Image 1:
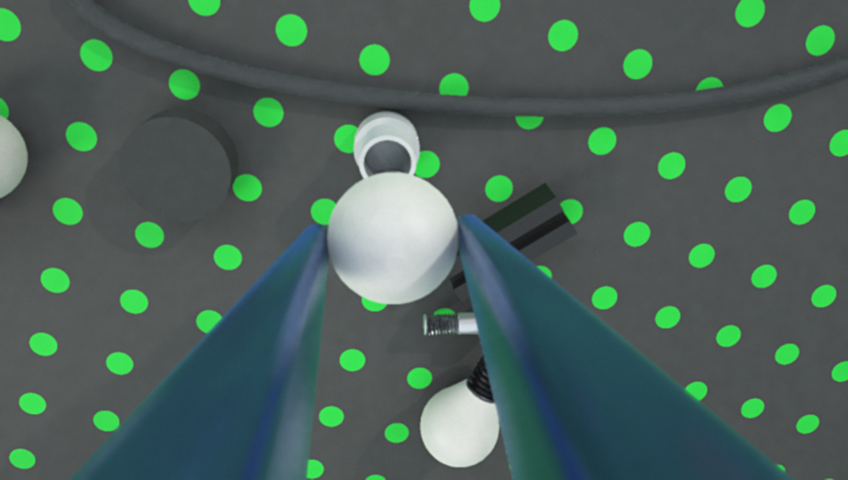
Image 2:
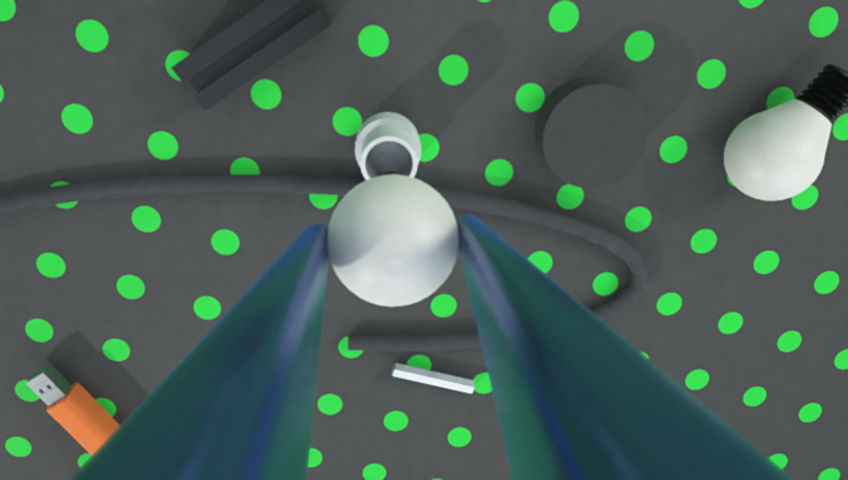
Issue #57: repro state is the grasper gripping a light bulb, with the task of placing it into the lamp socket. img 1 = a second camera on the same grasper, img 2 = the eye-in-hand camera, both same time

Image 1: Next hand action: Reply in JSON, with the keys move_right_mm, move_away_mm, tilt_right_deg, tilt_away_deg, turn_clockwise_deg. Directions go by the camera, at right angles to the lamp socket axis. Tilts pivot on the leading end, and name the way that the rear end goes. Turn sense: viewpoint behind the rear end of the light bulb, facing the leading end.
{"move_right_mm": 0.0, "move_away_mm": 0.2, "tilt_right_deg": 0, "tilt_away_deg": 0, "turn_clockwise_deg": 0}
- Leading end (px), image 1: (389, 192)
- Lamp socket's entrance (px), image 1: (387, 163)
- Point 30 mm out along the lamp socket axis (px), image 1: (389, 196)
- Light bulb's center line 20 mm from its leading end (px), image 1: (391, 219)
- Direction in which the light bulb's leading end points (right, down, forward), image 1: [-0.07, -0.39, 0.92]
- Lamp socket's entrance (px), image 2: (389, 164)
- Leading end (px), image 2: (391, 194)
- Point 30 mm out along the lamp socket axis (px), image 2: (391, 196)
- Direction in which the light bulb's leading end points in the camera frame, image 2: [-0.06, -0.39, 0.92]
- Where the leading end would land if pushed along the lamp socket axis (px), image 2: (389, 164)
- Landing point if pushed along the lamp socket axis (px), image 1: (387, 162)
